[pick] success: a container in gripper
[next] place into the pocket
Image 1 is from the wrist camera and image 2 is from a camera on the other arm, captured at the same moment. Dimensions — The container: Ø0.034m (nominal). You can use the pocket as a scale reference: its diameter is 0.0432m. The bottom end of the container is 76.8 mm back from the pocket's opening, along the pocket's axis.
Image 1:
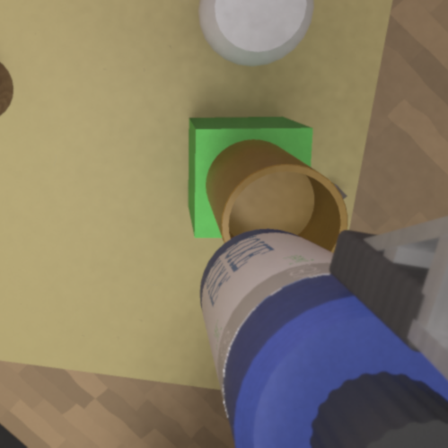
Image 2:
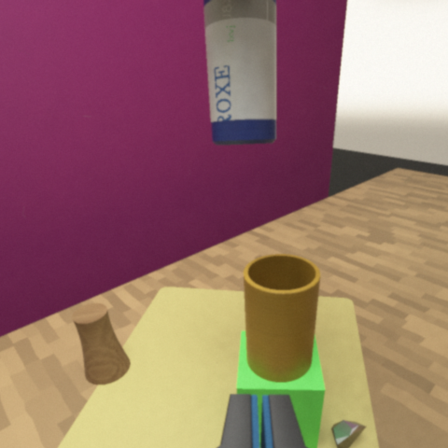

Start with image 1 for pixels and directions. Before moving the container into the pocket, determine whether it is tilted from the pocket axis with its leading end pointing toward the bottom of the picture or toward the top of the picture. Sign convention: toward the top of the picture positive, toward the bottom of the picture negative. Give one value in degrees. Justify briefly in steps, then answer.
Leading end at (266, 293)
50 mm back along its center line: (323, 365)
If it were straight, that would be at (325, 419)
The difference has a component of 50.7 px toward the top of the picture
At about 5.5 px/mm, that's 50.7 / 5.5 = 9.2 mm
Its rear end leans asin(9.2 / 50) = 11° that way, so its leading end points toward the bottom of the picture
=> -11
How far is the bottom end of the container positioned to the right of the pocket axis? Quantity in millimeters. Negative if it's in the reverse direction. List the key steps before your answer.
Leading end at (266, 293), pocket at (284, 224)
Gap along the axis ≈ 76.8 mm
Pushed straight in, it lands at (228, 214)
Its miss has a component of 56.1 px left
Scale that way ≈ 2.57 px/mm
Offset = 56.1 / 2.57 = 21.8 mm
=> -21.8
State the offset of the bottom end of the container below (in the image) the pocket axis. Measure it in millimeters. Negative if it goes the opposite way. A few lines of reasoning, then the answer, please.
Leading end at (266, 293), pocket at (284, 224)
Gap along the axis ≈ 76.8 mm
Pushed straight in, it lands at (228, 214)
Its miss has a component of 9.5 px toward the top of the picture
Scale that way ≈ 2.43 px/mm
Offset = 9.5 / 2.43 = 3.9 mm
=> -3.9
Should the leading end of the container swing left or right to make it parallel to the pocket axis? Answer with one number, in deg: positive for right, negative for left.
-1
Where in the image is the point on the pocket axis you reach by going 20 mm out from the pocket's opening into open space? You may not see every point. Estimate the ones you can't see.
(296, 240)
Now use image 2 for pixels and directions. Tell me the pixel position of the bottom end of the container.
(244, 144)
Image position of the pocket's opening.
(281, 271)
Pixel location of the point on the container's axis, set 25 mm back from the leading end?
(242, 91)
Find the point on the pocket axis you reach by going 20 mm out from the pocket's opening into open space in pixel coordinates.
(282, 243)
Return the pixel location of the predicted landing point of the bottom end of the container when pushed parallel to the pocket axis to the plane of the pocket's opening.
(247, 268)
